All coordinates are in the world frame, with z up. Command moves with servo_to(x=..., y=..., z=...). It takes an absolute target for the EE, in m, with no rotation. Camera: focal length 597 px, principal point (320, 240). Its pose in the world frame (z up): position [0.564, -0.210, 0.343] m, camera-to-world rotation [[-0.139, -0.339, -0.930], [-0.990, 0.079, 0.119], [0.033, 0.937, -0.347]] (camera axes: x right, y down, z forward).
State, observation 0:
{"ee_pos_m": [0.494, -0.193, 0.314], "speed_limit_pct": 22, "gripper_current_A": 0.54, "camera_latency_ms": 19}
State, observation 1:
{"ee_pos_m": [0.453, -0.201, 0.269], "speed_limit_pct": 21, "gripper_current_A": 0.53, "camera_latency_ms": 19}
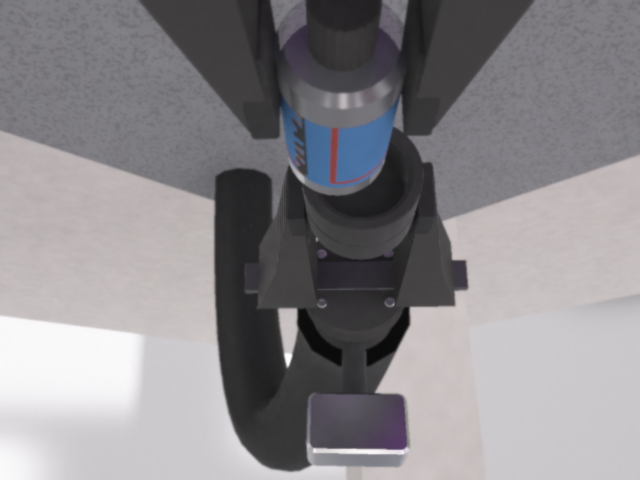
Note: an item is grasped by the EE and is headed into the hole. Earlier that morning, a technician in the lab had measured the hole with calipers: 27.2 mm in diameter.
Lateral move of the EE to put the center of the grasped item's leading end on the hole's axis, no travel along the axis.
servo_to(x=0.452, y=-0.208, z=0.268)

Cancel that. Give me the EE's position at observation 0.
[0.494, -0.193, 0.314]

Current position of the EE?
[0.453, -0.201, 0.269]
